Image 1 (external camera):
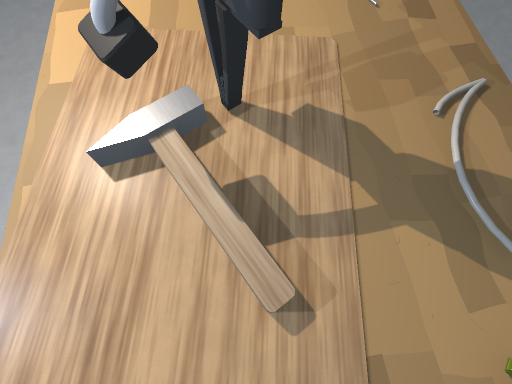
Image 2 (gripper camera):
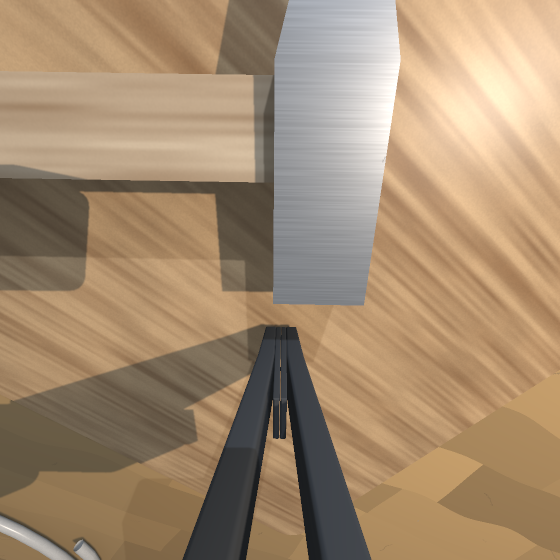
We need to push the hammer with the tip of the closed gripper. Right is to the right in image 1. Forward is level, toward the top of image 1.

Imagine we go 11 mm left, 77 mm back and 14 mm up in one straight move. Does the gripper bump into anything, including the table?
No.
